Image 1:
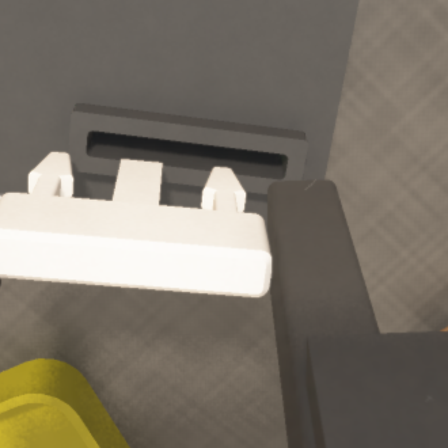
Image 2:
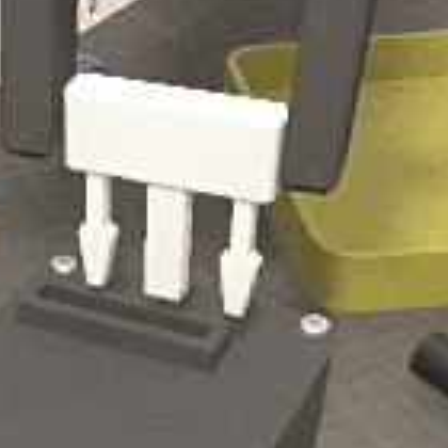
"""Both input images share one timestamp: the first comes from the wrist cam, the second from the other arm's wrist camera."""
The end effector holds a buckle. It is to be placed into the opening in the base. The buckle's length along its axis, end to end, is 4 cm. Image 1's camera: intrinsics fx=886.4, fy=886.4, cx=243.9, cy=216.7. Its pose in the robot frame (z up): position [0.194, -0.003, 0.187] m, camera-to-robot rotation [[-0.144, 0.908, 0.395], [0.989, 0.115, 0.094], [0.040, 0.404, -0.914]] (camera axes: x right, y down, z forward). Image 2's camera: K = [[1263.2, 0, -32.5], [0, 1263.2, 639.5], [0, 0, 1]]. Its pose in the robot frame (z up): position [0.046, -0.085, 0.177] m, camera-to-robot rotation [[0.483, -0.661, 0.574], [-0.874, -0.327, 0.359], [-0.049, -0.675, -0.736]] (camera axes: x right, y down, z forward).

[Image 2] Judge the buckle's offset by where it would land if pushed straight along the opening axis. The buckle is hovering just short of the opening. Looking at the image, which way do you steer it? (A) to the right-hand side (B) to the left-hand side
B
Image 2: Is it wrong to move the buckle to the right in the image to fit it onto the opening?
Yes
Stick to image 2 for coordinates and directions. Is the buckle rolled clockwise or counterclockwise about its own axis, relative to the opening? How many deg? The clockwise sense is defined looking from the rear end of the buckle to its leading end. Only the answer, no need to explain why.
1° counterclockwise
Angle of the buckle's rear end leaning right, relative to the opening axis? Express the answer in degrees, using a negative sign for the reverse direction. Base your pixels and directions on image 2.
-1
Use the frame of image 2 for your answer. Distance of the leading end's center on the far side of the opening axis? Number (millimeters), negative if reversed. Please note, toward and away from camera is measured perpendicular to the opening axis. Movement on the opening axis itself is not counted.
-1
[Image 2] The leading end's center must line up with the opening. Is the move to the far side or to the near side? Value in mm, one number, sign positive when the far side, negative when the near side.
1
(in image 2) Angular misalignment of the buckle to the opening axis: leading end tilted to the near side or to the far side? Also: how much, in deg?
1° to the far side
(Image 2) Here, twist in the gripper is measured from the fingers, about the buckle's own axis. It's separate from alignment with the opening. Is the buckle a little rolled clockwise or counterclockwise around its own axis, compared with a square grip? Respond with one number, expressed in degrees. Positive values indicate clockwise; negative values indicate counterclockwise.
8
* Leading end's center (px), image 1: (141, 171)
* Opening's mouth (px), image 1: (187, 155)
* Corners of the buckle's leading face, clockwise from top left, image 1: (49, 151), (232, 168), (230, 190), (48, 174)
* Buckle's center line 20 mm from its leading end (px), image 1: (135, 213)
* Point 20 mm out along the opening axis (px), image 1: (185, 197)
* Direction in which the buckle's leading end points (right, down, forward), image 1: [-0.06, -0.38, 0.92]
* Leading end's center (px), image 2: (165, 293)
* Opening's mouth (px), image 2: (122, 310)
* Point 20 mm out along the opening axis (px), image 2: (126, 218)
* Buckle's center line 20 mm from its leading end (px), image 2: (170, 199)
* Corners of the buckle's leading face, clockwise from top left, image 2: (94, 271), (248, 304), (241, 316), (85, 282)
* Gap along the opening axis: 5 mm
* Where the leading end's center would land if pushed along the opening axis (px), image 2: (164, 314)
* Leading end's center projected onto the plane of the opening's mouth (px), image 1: (142, 162)
